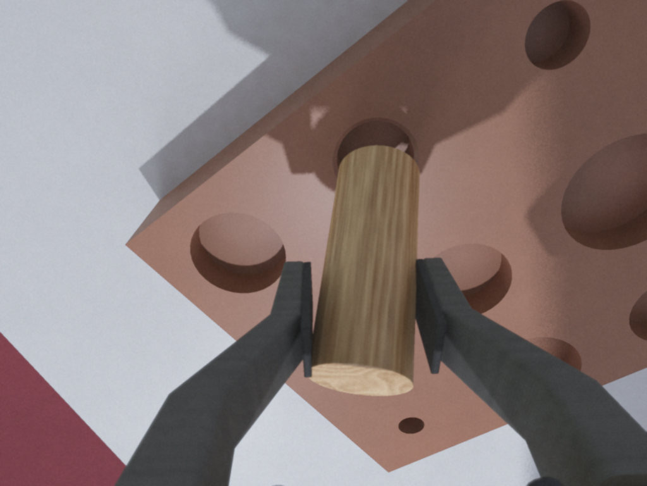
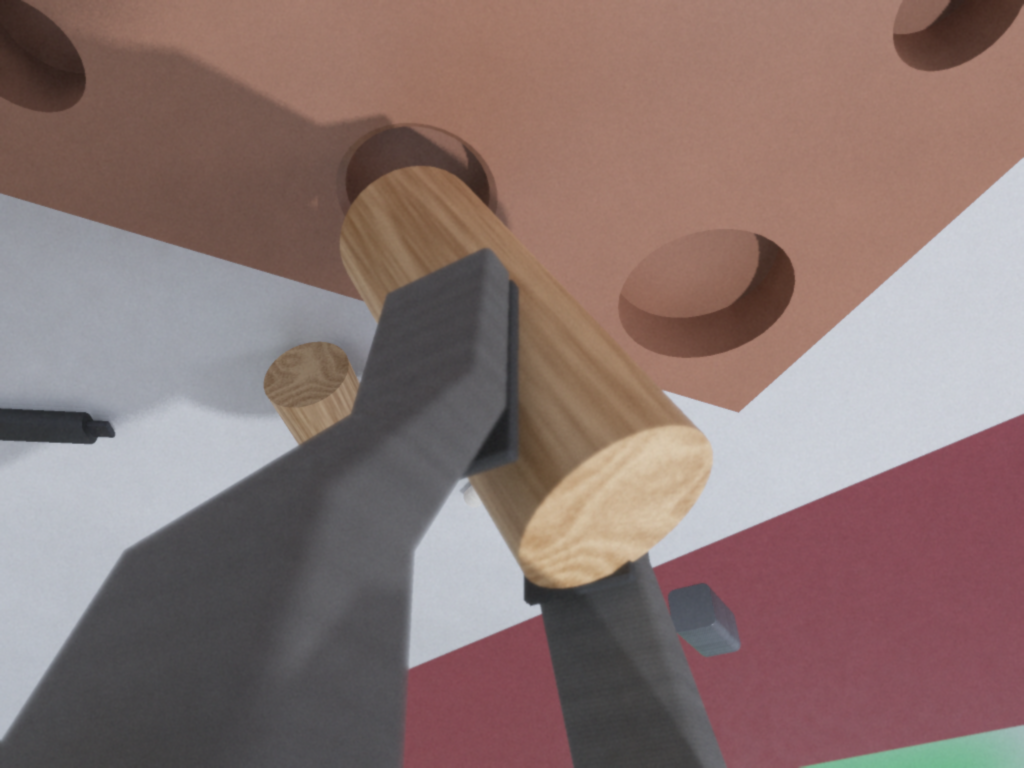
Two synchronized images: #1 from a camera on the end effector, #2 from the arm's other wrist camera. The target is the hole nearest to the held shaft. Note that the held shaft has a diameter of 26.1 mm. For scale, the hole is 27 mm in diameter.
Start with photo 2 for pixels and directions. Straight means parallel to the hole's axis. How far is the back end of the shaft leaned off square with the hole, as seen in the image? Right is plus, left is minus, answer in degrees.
24°
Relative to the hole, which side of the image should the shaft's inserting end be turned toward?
Right
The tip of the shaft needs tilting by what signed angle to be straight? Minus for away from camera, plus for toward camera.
+13°
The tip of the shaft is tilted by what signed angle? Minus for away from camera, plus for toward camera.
-13°
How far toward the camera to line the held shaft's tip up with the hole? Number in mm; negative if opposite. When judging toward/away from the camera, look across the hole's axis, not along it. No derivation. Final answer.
-0.1
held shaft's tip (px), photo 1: (378, 174)
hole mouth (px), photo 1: (375, 160)
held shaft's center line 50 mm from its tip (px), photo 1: (365, 317)
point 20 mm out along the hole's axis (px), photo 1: (380, 184)
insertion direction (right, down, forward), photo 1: [0.01, -0.53, 0.85]
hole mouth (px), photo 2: (417, 197)
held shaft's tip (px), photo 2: (413, 237)
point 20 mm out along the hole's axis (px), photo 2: (408, 267)
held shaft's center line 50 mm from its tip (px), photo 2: (549, 418)
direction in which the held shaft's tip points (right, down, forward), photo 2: [-0.46, -0.61, 0.64]
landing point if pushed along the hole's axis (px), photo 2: (418, 196)
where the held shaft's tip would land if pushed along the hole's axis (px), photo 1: (375, 161)
